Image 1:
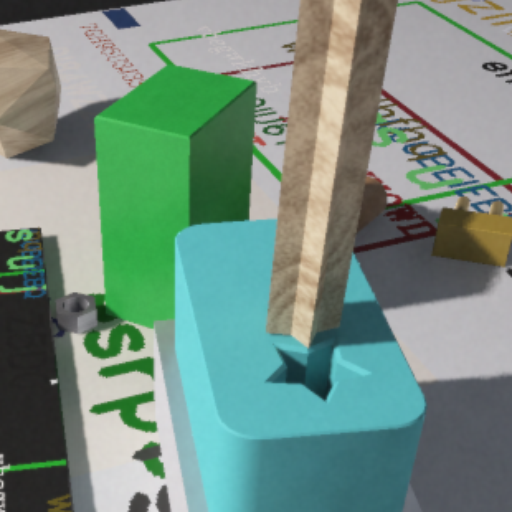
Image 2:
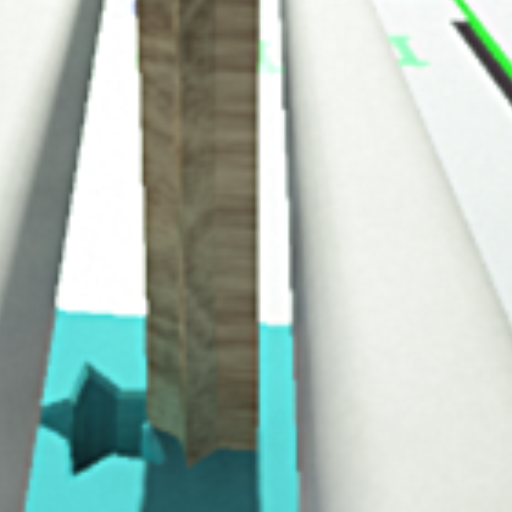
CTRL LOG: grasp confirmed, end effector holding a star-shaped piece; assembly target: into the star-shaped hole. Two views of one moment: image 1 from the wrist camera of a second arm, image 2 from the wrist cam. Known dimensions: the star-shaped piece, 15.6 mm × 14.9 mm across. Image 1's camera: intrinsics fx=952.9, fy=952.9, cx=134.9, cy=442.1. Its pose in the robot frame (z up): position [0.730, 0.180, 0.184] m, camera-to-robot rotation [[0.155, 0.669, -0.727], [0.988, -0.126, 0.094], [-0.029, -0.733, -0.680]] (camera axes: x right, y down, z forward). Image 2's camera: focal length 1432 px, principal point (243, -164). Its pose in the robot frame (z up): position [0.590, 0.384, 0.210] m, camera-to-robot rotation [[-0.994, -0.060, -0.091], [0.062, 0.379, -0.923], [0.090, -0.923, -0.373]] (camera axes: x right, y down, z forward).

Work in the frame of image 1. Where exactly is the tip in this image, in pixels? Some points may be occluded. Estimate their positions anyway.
(299, 321)
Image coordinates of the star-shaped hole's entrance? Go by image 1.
(314, 366)
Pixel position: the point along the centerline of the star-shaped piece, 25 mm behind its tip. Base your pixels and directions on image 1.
(313, 222)
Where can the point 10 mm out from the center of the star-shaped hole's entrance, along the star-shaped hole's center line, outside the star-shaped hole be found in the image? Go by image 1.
(319, 326)
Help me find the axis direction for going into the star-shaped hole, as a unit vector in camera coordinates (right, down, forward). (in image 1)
[0.03, 0.73, 0.68]
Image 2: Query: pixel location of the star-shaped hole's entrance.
(103, 420)
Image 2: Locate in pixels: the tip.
(208, 423)
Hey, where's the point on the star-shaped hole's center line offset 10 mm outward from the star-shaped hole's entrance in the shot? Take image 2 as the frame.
(107, 361)
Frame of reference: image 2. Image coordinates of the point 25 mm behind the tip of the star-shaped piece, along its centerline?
(206, 271)
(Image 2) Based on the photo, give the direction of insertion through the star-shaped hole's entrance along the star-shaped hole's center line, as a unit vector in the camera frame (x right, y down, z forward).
[-0.09, 0.92, 0.37]
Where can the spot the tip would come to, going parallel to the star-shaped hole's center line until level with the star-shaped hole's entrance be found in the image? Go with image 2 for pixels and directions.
(208, 428)
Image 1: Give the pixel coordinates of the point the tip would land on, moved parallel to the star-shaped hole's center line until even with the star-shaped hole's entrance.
(299, 325)
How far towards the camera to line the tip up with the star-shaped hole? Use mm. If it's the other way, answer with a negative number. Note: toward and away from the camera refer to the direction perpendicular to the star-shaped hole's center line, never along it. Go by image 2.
0.0
